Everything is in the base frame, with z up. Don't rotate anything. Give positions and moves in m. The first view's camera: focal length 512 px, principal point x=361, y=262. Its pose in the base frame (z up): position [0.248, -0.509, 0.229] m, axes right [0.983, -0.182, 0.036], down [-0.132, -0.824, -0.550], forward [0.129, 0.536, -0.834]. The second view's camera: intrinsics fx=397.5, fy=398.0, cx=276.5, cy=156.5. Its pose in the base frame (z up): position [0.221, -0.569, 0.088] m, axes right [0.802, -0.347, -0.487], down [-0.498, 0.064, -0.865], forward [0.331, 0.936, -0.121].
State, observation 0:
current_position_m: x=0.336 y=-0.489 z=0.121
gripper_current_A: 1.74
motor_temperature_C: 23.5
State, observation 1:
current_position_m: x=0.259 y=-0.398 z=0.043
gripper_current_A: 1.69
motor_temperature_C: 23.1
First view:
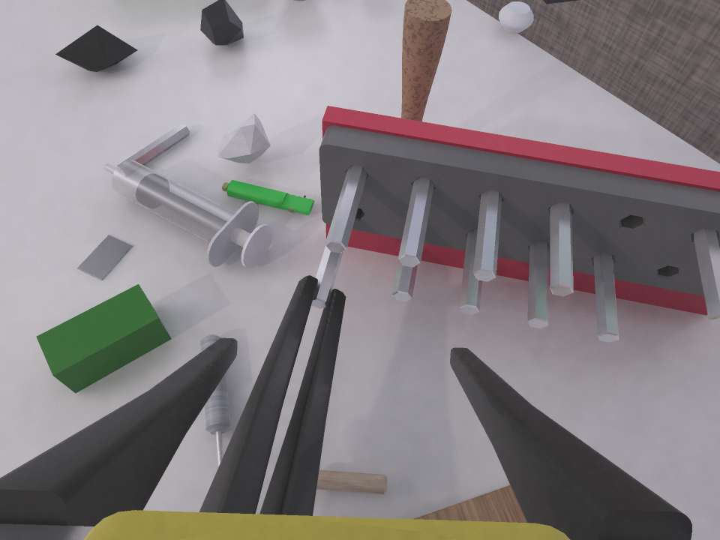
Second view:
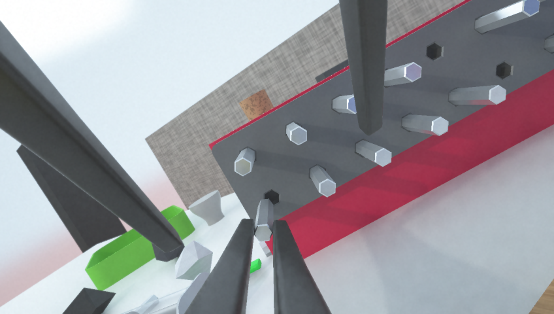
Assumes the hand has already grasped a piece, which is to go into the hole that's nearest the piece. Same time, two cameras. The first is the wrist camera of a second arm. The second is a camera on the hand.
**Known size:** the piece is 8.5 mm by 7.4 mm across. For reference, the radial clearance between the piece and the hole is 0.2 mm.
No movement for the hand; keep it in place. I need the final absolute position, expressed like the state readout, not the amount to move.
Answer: x=0.259 y=-0.398 z=0.043
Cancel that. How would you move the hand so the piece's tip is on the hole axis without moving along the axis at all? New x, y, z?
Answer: x=0.264 y=-0.400 z=0.045
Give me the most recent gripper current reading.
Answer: 1.69 A
